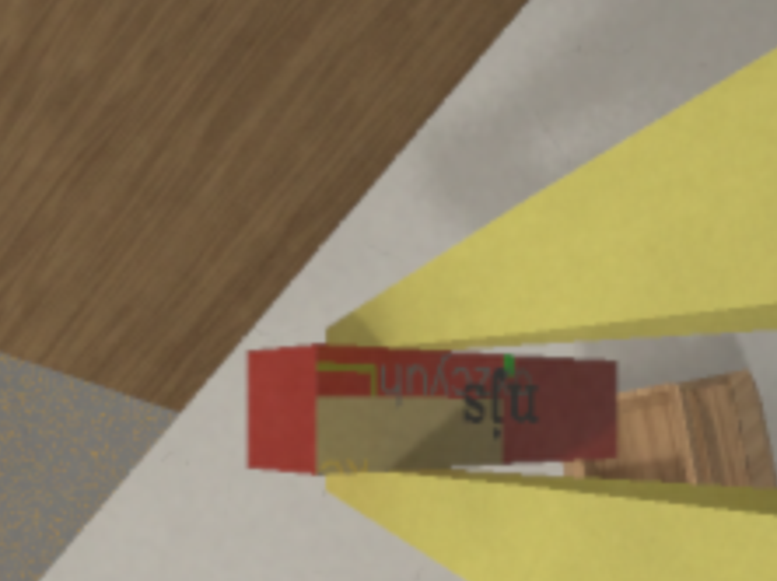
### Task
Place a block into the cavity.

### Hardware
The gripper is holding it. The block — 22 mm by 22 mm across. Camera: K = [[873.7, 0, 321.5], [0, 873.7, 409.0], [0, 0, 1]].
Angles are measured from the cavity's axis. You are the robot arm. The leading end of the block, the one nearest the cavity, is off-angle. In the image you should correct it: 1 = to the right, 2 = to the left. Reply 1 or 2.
2
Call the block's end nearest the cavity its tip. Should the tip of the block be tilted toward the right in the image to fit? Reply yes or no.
no
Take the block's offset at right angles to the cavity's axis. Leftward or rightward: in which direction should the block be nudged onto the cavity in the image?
Rightward
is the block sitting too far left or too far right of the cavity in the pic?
too far left
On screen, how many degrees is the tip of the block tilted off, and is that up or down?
9°, up
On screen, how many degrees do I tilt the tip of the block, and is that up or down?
9°, down
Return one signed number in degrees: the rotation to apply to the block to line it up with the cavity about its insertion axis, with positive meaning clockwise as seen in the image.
-14
